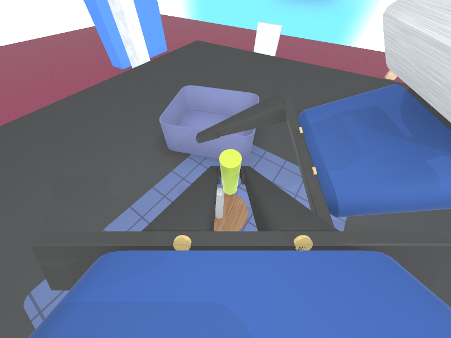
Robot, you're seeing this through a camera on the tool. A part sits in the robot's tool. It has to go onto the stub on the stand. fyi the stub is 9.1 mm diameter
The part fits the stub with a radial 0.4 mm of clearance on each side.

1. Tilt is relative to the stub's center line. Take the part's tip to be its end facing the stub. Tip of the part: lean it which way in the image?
Left
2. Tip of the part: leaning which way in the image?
Right
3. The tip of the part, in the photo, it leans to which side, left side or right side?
right
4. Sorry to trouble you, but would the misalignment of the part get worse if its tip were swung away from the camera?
Yes
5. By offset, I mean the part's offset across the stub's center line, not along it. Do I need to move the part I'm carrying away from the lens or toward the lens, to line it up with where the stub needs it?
I need to move it toward the lens.
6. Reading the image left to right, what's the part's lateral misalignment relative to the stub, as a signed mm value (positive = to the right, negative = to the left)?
+10 mm
